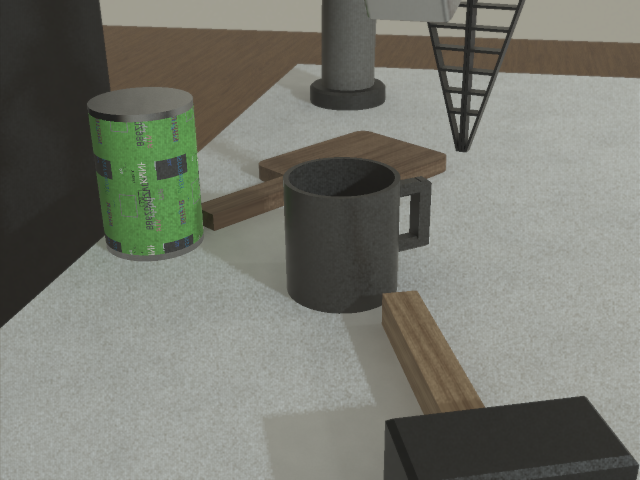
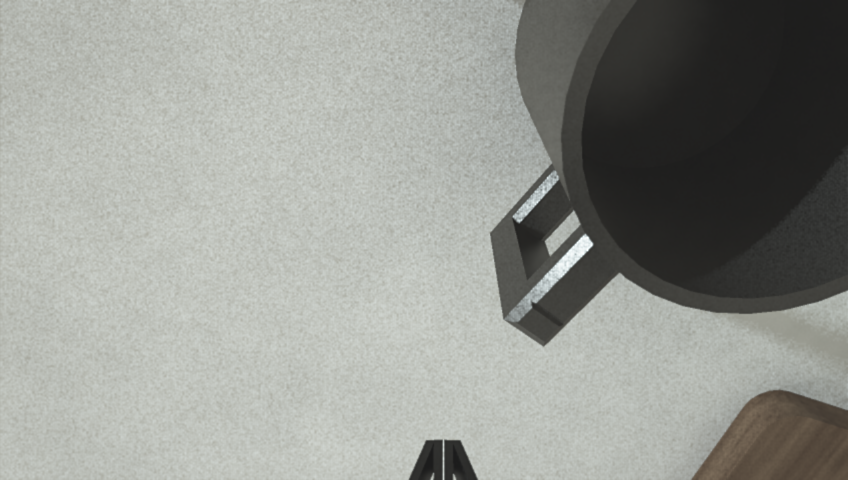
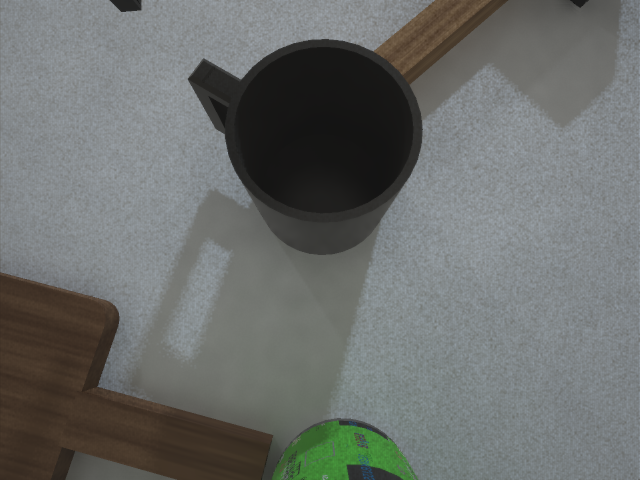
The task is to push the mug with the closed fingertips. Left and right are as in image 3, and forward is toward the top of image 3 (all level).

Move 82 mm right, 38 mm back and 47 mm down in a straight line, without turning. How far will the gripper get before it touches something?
About 35 mm
